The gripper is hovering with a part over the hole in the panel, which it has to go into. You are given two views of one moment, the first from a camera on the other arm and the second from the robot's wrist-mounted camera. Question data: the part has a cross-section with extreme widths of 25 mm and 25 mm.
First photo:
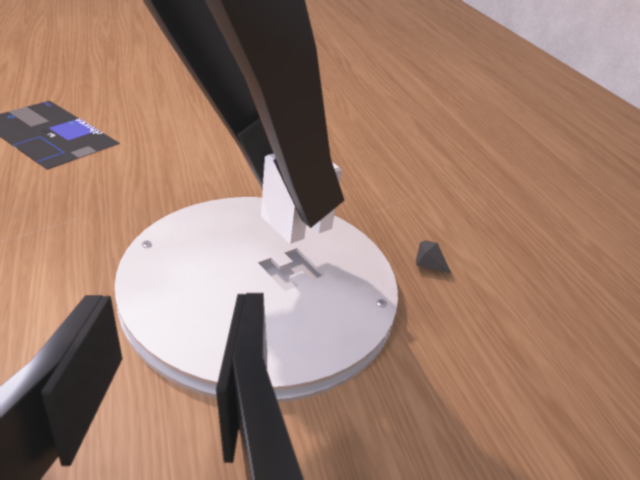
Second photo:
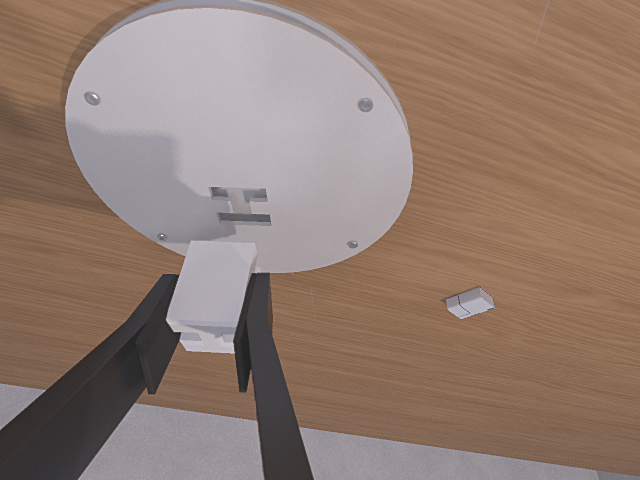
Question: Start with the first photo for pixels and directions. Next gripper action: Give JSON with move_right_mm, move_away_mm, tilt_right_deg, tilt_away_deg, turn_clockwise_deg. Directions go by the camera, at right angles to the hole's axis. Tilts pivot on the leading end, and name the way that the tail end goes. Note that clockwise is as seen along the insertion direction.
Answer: {"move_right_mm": 0.1, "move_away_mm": 0.0, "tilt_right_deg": 0, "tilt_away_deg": 0, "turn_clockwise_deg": 0}
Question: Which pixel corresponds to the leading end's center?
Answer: [296, 224]
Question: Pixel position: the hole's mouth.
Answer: [291, 268]
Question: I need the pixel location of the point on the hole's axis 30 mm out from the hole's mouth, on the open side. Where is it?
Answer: [296, 221]
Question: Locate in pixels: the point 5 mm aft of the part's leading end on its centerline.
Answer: [297, 216]
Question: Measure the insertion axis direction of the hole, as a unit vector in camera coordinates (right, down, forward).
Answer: [-0.12, 0.80, 0.59]
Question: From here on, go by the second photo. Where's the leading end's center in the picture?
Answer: [229, 258]
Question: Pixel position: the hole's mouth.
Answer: [241, 207]
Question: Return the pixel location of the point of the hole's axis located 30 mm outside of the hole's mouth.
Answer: [228, 261]
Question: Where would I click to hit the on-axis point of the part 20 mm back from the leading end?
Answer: [218, 301]
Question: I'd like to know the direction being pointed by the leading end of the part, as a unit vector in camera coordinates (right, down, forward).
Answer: [0.06, -0.77, 0.63]
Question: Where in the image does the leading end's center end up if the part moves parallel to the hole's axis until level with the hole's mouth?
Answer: [241, 207]
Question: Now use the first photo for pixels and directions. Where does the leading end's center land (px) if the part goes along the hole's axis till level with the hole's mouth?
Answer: [291, 268]
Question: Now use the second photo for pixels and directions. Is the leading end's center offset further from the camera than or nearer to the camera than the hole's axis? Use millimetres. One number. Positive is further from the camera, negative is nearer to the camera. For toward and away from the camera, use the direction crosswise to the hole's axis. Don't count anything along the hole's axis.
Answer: -0.1
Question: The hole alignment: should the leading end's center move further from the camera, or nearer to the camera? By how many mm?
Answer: 0.1 mm further
